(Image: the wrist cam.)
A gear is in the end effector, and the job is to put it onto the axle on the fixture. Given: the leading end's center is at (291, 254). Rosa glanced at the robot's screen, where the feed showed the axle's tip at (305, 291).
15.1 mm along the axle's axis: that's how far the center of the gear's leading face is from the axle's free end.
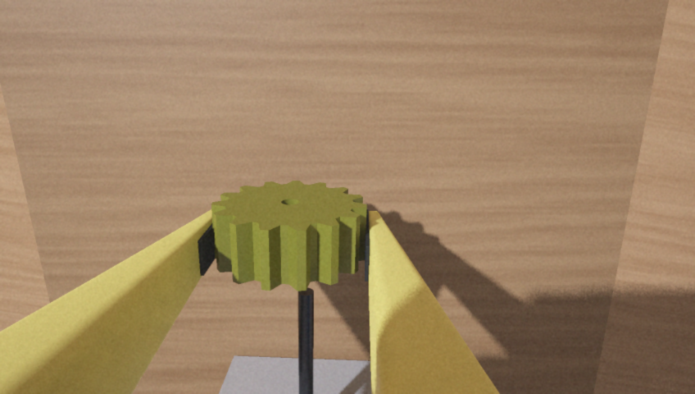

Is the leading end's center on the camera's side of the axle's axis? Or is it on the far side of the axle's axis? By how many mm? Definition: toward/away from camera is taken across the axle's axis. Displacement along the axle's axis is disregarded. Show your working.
Leading end at (291, 254), axle at (305, 291)
Gap along the axis ≈ 15.1 mm
Pushed straight on, it lands at (291, 295)
Its miss has a component of 3.4 px towards the camera
Scale that way ≈ 1.48 px/mm
Offset = 3.4 / 1.48 = 2.3 mm
=> Camera's side, 2.3 mm
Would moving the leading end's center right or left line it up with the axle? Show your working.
Leading end at (291, 254), axle at (305, 291)
Gap along the axis ≈ 15.1 mm
Pushed straight on, it lands at (291, 295)
Its miss has a component of 14.2 px left
Scale that way ≈ 2.95 px/mm
Offset = 14.2 / 2.95 = 4.8 mm
=> Right
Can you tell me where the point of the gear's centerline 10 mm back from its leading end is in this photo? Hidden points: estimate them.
(290, 226)
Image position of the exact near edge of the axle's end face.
(306, 295)
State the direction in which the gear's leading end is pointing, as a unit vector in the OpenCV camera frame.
[-0.03, 0.95, 0.31]
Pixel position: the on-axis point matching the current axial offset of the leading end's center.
(305, 251)
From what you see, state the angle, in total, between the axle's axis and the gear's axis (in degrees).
0°
